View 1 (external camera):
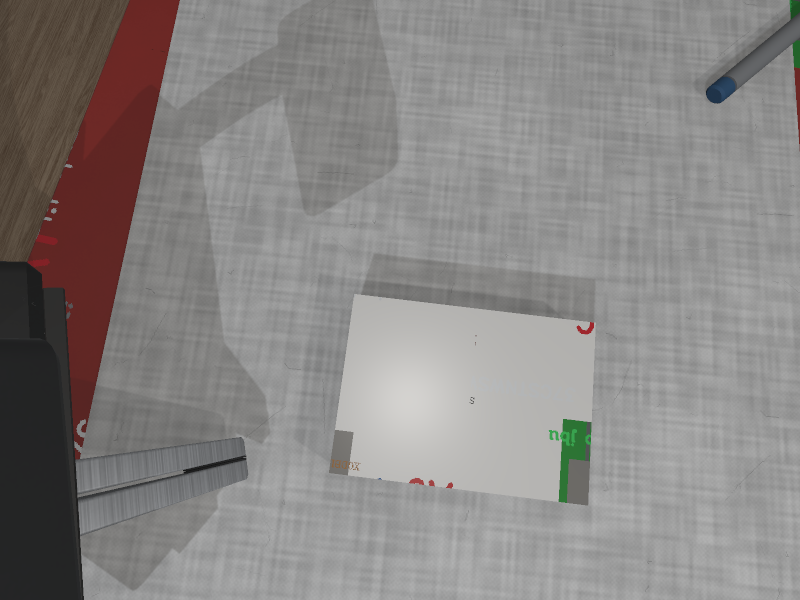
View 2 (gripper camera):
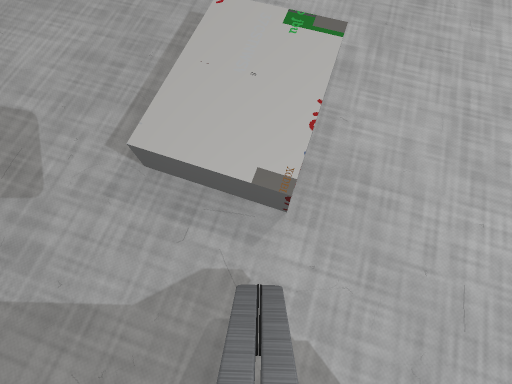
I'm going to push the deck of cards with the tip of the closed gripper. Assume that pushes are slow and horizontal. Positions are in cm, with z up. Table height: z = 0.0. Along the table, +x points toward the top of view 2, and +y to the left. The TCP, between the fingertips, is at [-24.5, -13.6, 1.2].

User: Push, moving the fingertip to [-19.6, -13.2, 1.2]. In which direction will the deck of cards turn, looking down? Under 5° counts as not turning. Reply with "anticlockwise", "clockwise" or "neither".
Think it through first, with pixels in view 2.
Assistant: The push goes from [259, 288] to [249, 159].
In view 2, it goes mostly up.
The center of mass is at [248, 92]. Projected to the push's height, it's at [248, 87].
The push's line passes through the center of mass.
Pushing up, through the center of mass, slides it with almost no turn.
Answer: neither
